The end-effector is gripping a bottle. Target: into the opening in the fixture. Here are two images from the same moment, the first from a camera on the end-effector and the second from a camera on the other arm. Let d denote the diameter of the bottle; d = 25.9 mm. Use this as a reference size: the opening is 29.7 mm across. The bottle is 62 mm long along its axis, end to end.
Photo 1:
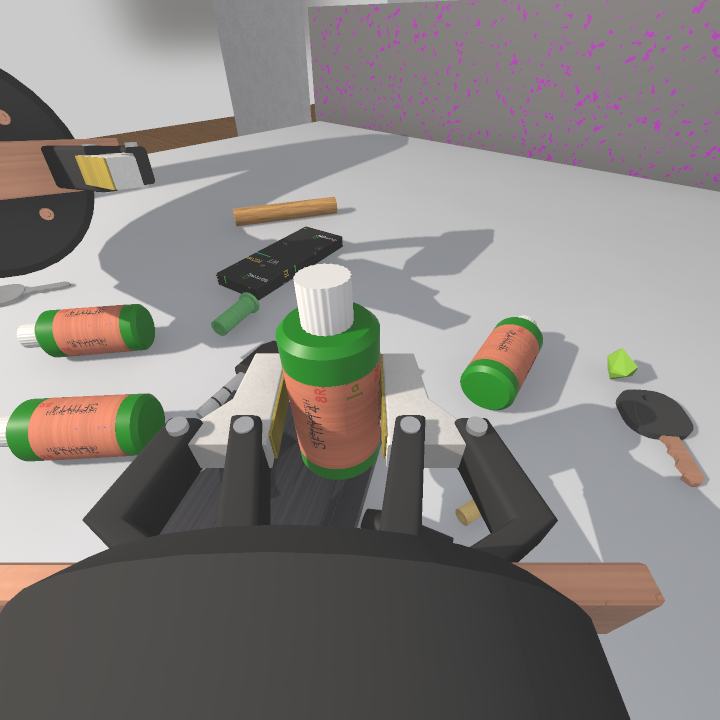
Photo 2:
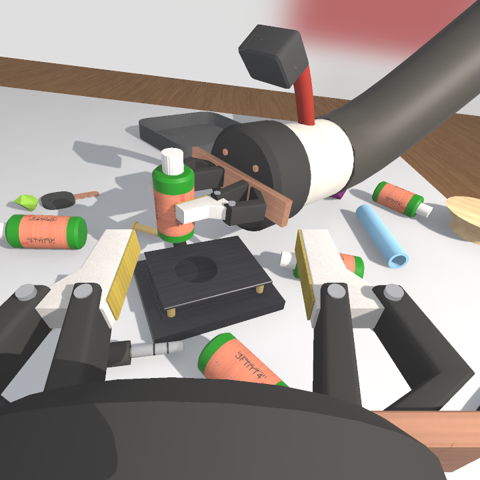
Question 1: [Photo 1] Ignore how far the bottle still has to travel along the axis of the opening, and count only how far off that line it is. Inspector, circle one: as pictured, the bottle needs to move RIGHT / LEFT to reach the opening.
Left
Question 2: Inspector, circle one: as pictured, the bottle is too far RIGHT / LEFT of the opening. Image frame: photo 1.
Right
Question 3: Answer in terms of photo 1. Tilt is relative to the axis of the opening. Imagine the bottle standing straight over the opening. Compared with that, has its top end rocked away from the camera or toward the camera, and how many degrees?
Away from the camera, 4 degrees.
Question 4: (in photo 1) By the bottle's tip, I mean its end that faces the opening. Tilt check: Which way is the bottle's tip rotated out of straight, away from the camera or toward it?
The tip is rotated 4° toward the camera.
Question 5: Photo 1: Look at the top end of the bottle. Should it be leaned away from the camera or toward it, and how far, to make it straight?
Toward the camera, 4 degrees
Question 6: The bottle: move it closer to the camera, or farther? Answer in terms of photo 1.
Farther
